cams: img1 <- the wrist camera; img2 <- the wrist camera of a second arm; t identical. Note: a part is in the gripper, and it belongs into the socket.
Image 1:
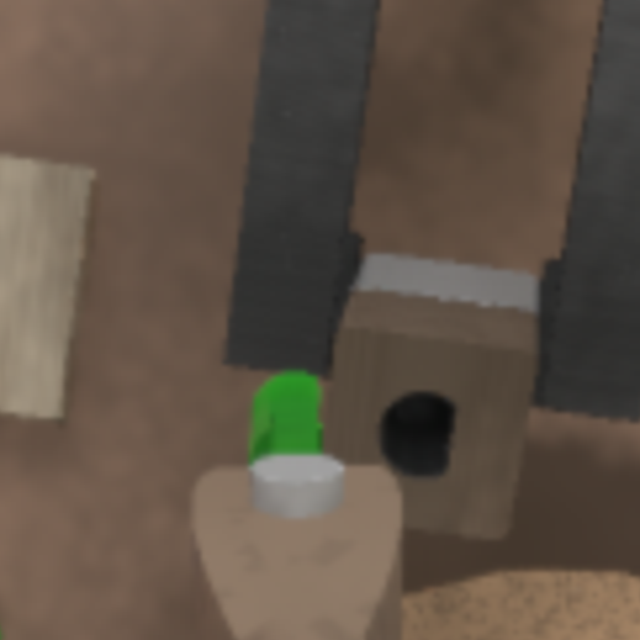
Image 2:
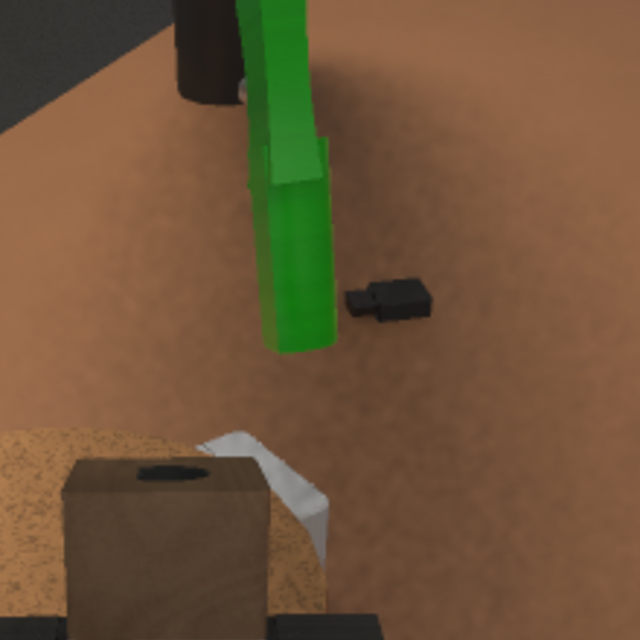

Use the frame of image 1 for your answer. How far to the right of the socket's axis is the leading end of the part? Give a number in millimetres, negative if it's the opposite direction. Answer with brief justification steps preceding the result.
Leading end at [294, 413], socket at [423, 435]
Gap along the axis ≈ 12.3 mm
Pushed straight in, it lands at [309, 373]
Its miss has a component of 127.0 px to the left
Scale that way ≈ 10.18 px/mm
Offset = 127.0 / 10.18 = 12.5 mm
Answer: -12.5

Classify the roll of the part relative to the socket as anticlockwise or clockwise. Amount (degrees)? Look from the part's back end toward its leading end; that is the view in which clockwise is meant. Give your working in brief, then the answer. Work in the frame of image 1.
Across its leading end, its midline runs from [260, 414] to [327, 413]
Matched to the socket, that would run from [260, 410] to [327, 417]
So it's rolled about 7° anticlockwise
Answer: 7° anticlockwise

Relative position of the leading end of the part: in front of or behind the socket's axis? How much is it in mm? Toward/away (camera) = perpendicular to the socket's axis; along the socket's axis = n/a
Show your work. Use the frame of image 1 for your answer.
Image 1: leading end at [294, 413], socket at [423, 435]
Image 2: leading end at [294, 346], socket at [165, 473]
Let g be the gap along the axis, d the offset away from image 1's camera, and s the offset to the right in image 1
s ≈ -12.5 mm
In image 1 it looks 0.0 mm out along the axis: 0.33 g + 0.94 d + 0.09 s = 0.0
In image 2 it looks 11.3 mm out along the axis: 0.98 g + 0.17 d + 0.02 s = 11.3
Solving: g = 12.3 mm, d = -3.1 mm
Answer: 3.1 mm in front

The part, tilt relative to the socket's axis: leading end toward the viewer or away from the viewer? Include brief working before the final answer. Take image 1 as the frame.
If it were straight, the part would be seen about 20° from end-on
It's seen about 16° from end-on
Its back end leans 20 - 16 = 4° toward the viewer, so its leading end points away from the viewer
Answer: away
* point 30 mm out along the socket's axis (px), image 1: [402, 552]
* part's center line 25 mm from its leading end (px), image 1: [296, 499]
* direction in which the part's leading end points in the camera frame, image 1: [0.00, -0.44, 0.90]
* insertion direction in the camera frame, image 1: [0.13, -0.48, 0.87]
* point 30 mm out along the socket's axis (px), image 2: [164, 138]
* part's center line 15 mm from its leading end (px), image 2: [282, 165]
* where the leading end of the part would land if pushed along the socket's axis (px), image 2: [289, 480]

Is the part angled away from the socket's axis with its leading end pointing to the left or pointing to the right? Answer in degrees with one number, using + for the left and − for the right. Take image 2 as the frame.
-7

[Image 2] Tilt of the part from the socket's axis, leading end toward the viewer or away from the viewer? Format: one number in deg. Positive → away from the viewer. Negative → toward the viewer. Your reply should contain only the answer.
4
